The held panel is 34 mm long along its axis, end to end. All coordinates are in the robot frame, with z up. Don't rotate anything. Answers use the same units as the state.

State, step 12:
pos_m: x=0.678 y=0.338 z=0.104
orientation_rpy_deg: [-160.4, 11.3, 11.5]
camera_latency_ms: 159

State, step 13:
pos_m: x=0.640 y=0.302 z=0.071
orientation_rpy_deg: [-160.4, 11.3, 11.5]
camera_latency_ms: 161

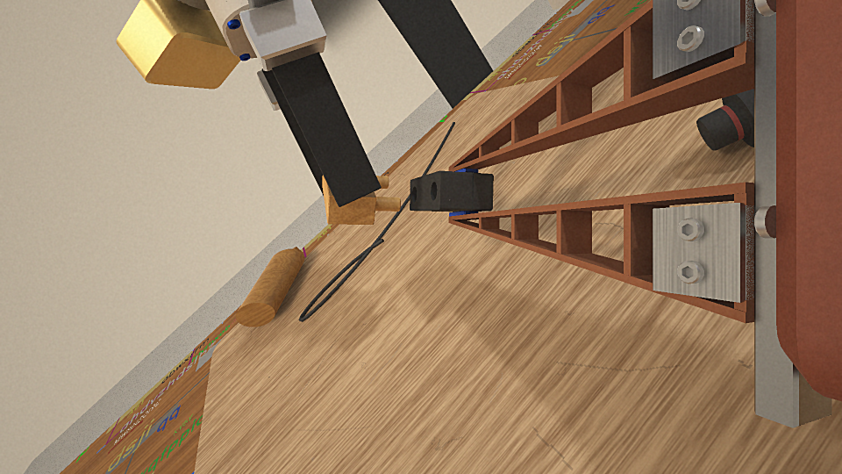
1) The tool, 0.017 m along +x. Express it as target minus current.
x=0.017 y=0.000 z=0.000
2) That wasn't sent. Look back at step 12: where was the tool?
x=0.678 y=0.338 z=0.104
